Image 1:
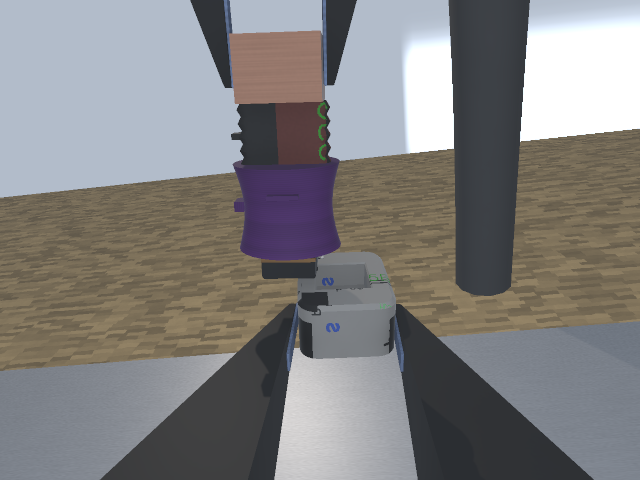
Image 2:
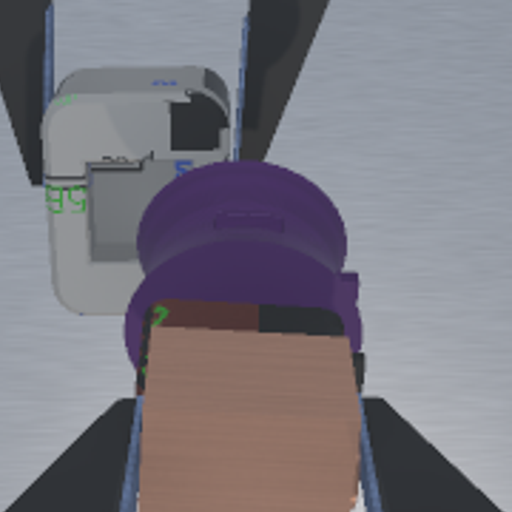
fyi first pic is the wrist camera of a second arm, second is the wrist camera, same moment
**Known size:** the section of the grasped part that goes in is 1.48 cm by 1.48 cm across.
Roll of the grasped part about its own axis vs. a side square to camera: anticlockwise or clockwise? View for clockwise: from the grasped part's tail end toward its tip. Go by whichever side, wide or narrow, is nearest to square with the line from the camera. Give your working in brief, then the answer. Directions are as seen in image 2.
Across its tip, its midline runs from (191, 219) to (290, 224)
Square to the camera, that would run from (191, 222) to (291, 221)
So it's rolled about 5° clockwise
Final answer: clockwise
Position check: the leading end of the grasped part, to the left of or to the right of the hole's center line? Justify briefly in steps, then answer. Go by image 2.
Tip at (241, 222), hole at (140, 212)
Gap along the axis ≈ 2.2 mm
Pushed straight in, it lands at (241, 216)
Its miss has a component of 100.9 px to the right
Scale that way ≈ 6.99 px/mm
Offset = 100.9 / 6.99 = 14.4 mm
Final answer: right
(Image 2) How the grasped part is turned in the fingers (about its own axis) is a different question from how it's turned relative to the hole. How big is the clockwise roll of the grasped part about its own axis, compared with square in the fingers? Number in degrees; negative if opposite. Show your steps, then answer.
Across its tip, its midline runs from (191, 219) to (290, 224)
Square in the fingers, that would run from (191, 222) to (291, 221)
So it's rolled about 5° clockwise
Final answer: 5
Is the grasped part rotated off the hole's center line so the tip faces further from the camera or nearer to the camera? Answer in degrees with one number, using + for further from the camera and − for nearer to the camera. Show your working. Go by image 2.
Tip at (241, 222)
50 mm back along its center line: (244, 425)
If it were straight, that would be at (242, 389)
The difference has a component of 37.1 px further from the camera
At about 8.34 px/mm, that's 37.1 / 8.34 = 4.4 mm
Its tail end leans asin(4.4 / 50) = 5° that way, so its tip points nearer to the camera
Final answer: -5
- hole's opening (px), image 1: (341, 275)
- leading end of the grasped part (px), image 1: (291, 269)
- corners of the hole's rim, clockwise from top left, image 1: (314, 264), (364, 262), (371, 287), (316, 289)
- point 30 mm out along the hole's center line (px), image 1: (341, 175)
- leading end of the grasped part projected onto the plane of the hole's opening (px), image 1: (292, 275)
